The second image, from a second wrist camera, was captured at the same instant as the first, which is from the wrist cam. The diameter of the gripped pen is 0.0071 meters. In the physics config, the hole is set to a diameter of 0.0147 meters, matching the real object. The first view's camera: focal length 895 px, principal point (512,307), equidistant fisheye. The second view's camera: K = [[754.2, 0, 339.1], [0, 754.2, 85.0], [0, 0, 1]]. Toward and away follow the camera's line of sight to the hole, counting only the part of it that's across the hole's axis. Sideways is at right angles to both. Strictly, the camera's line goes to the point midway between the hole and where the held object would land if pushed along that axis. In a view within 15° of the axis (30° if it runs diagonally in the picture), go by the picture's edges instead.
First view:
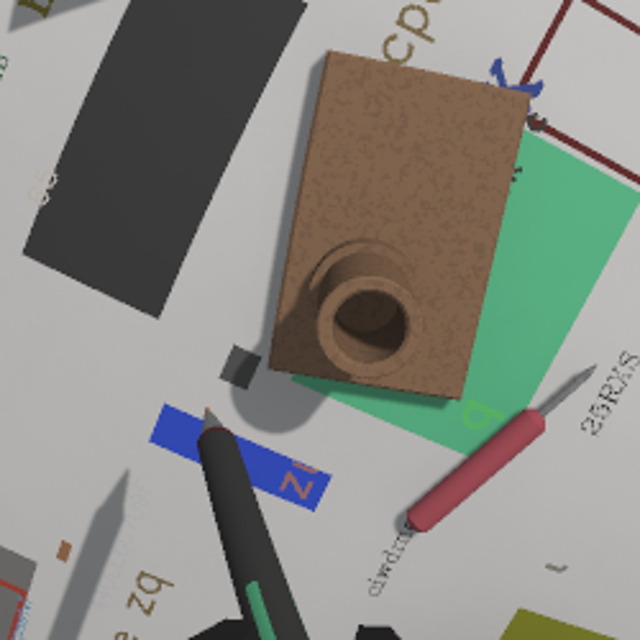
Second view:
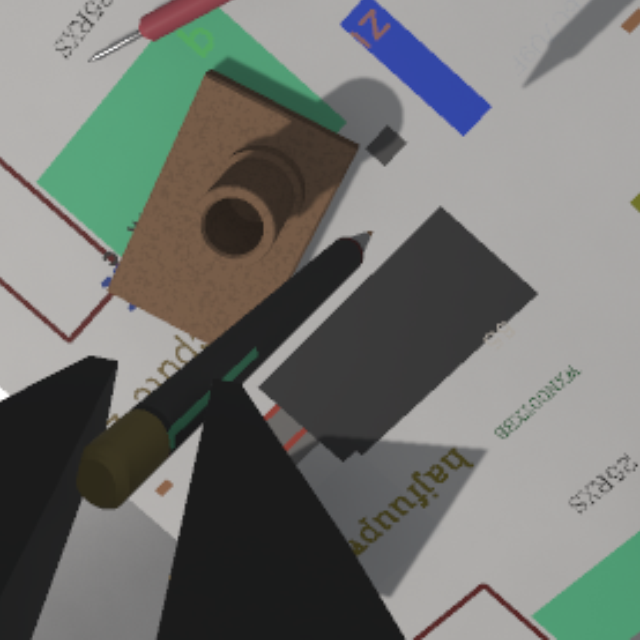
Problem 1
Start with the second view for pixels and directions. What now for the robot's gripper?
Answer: Tilt the gripped pen's rear end 13° right, pivoting on its leading end. Move the gripped pen 29.1 mm left and 18.0 mm farther from the camera. Then slide it straight in.
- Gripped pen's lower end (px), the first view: (206,408)
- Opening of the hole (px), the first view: (369,328)
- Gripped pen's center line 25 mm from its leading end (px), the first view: (223,466)
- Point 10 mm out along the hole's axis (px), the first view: (371,344)
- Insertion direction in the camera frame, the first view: [-0.19, -0.26, 0.95]
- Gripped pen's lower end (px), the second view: (371,232)
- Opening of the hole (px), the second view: (233,227)
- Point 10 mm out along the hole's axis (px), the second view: (221,244)
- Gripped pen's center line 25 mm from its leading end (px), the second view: (331,267)
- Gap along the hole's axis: 8.5 mm
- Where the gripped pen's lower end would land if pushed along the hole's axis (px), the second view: (374,218)
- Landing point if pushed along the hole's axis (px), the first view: (212,393)
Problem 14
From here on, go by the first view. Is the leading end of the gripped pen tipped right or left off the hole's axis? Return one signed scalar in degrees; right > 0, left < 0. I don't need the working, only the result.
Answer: -13
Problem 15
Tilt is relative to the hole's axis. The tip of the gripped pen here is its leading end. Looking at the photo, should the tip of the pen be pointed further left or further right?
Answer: It should be pointed further right.
